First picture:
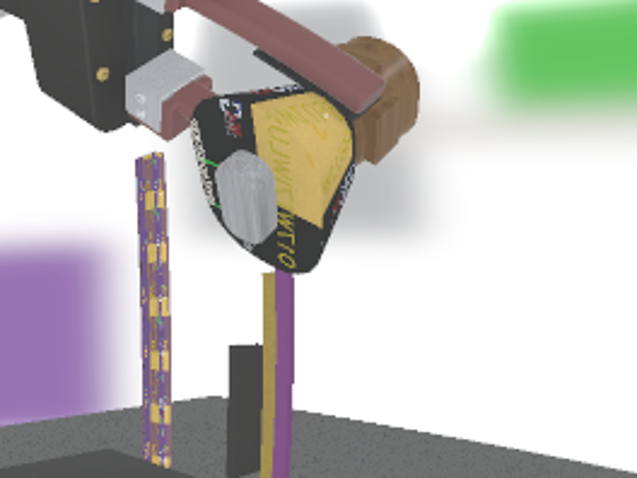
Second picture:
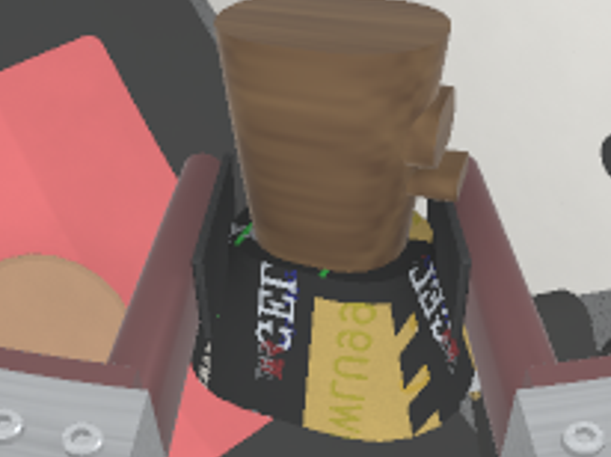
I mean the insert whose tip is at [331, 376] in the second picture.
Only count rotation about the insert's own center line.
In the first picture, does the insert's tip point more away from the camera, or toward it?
toward
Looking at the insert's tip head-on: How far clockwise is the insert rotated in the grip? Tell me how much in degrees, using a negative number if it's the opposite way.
-19.4
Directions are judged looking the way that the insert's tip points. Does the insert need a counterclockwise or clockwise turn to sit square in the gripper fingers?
counterclockwise
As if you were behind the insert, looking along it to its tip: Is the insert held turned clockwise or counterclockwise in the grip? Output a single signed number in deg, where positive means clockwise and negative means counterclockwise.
19.4
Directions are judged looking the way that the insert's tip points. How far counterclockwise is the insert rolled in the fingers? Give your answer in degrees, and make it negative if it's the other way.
-19.4
